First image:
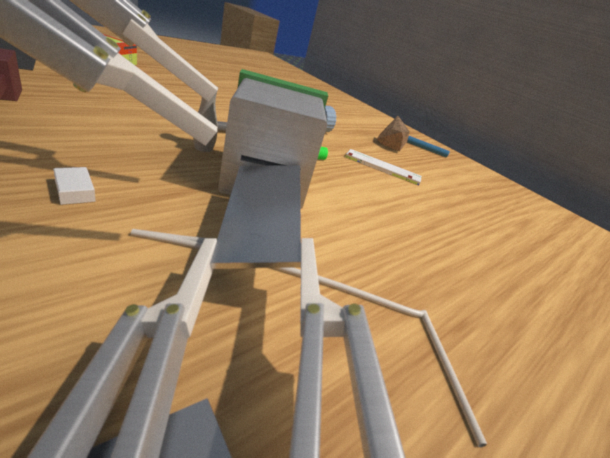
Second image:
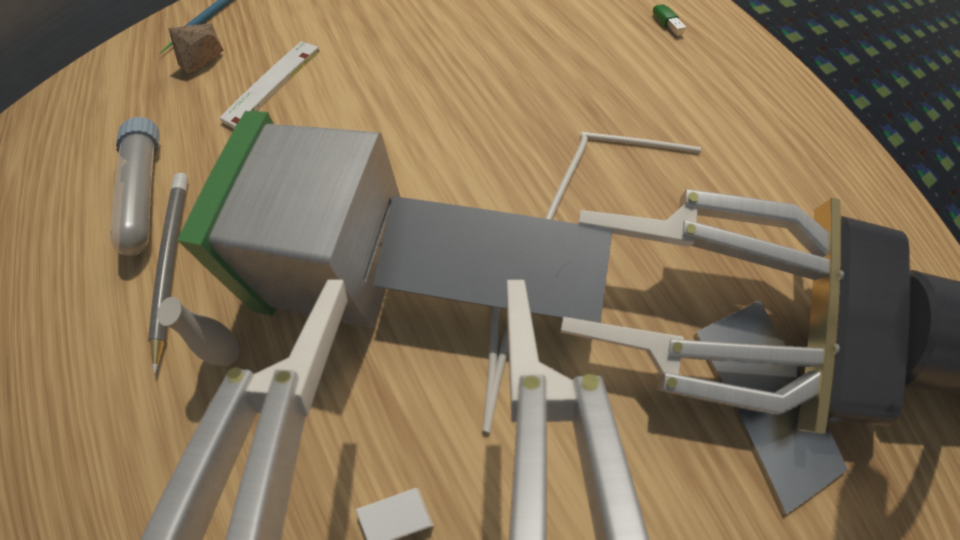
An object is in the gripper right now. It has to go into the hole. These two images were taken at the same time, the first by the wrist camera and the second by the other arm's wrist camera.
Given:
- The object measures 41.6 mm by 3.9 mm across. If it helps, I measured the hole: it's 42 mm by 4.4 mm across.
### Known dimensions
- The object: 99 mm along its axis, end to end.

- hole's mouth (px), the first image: x=270, y=164
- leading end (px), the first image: x=270, y=168
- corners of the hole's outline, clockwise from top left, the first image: x=241, y=154, x=300, y=168, x=299, y=174, x=240, y=160
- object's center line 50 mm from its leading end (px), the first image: x=264, y=207
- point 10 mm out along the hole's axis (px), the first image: x=269, y=170
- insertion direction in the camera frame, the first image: [-0.01, -0.57, 0.82]
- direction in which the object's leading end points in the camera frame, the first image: [-0.02, -0.59, 0.81]
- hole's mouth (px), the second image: x=378, y=238
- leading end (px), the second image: x=383, y=240
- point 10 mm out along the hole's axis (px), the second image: x=399, y=241
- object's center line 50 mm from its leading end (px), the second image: x=493, y=258
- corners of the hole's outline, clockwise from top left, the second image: x=390, y=196, x=392, y=202, x=365, y=282, x=363, y=277
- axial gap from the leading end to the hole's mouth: 2.2 mm
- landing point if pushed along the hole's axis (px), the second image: x=378, y=240
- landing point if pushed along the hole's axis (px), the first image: x=270, y=166
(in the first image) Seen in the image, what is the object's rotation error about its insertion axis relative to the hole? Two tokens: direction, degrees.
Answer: anticlockwise 15
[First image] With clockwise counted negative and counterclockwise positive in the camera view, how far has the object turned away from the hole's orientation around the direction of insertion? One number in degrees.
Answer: +15°
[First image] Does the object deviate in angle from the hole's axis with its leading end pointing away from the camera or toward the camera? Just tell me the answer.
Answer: toward
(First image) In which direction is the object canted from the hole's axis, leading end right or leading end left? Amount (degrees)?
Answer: left, 1 degree
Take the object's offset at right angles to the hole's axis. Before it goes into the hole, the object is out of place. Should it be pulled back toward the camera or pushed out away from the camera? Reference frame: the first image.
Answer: Pulled back
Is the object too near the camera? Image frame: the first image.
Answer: No
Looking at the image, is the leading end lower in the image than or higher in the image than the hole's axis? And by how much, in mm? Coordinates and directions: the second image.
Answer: lower, 0.8 mm
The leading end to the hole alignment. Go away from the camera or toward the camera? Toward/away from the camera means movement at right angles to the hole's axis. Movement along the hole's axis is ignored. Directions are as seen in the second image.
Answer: toward
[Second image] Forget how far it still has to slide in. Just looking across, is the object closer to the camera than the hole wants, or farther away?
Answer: farther away
